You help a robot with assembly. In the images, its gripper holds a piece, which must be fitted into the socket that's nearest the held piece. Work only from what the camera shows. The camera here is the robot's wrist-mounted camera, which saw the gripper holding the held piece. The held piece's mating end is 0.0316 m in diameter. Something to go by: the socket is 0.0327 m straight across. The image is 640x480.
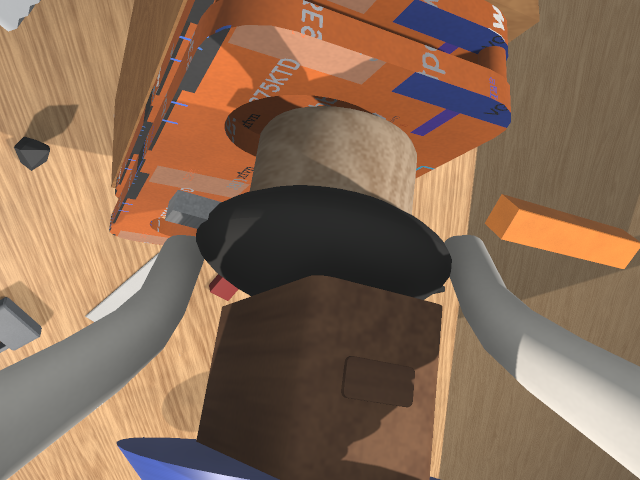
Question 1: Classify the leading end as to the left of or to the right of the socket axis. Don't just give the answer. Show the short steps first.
Leading end at [338, 146], socket at [306, 136]
Gap along the axis ≈ 1.6 mm
Pushed straight in, it lands at [339, 138]
Its miss has a component of 32.6 px to the right
Scale that way ≈ 4.96 px/mm
Offset = 32.6 / 4.96 = 6.6 mm
So: right

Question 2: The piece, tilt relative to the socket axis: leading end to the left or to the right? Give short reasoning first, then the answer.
Leading end at [338, 146]
50 mm back along its center line: [302, 402]
If it were straight, that would be at [327, 405]
The difference has a component of 25.9 px to the left
At about 5.66 px/mm, that's 25.9 / 5.66 = 4.6 mm
Its tail end leans asin(4.6 / 50) = 5° that way, so its leading end points to the right
So: right

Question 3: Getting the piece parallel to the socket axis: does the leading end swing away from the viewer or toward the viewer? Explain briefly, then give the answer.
If it were straight, the piece would be seen about 66° from end-on
It's seen about 63° from end-on
Its tail end leans 66 - 63 = 3° toward the viewer, so its leading end points away from the viewer
So: toward

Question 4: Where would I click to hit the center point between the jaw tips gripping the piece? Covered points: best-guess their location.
[323, 249]

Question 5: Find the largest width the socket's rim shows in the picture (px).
163 px

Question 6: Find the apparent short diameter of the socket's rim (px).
72 px

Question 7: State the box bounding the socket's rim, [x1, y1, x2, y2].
[224, 95, 387, 167]

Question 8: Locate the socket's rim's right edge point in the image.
[387, 140]

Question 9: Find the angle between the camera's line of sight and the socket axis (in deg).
65°

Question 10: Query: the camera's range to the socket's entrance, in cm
11.4 cm
